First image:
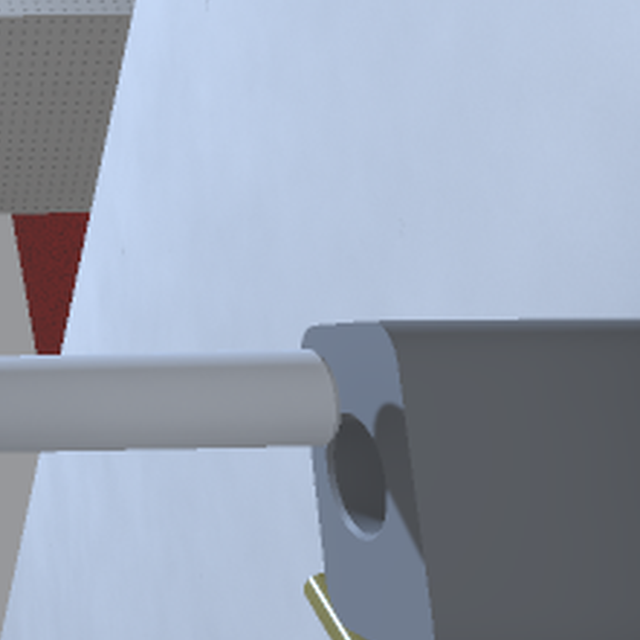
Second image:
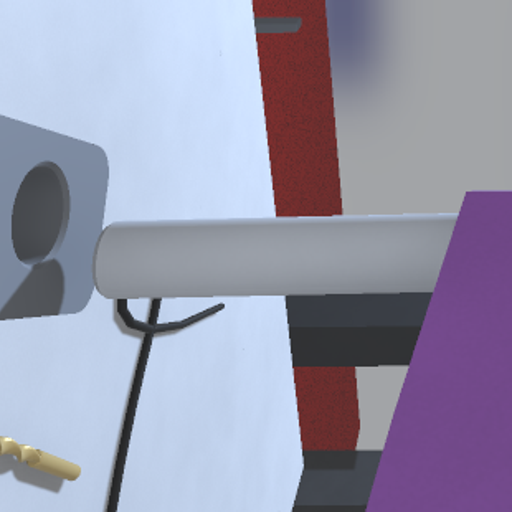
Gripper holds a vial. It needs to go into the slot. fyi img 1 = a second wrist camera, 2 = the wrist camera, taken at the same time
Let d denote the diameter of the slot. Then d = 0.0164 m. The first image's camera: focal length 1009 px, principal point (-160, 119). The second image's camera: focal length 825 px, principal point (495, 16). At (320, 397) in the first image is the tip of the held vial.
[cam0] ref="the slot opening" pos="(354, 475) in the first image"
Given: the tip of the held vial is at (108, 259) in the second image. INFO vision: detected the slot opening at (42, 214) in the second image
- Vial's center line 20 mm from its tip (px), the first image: (182, 400)
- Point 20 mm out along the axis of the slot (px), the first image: (220, 476)
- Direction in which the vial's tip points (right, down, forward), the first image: [1.00, -0.03, -0.02]
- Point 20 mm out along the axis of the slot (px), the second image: (160, 213)
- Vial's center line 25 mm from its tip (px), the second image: (246, 256)
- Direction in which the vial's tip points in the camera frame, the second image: [-1.00, 0.03, 0.01]
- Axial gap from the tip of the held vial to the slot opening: 6.9 mm
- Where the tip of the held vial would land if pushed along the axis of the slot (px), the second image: (70, 260)
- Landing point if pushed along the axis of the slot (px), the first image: (368, 396)
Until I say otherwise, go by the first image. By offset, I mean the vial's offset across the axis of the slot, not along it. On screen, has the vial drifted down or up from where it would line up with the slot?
Up
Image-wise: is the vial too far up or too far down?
Too far up
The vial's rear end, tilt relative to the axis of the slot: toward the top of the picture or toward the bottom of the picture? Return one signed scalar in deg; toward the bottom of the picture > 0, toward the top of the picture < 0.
1
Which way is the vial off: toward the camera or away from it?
Toward the camera, 8.0 mm.
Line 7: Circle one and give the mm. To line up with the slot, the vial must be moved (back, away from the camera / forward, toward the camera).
Back, away from the camera, 8.0 mm
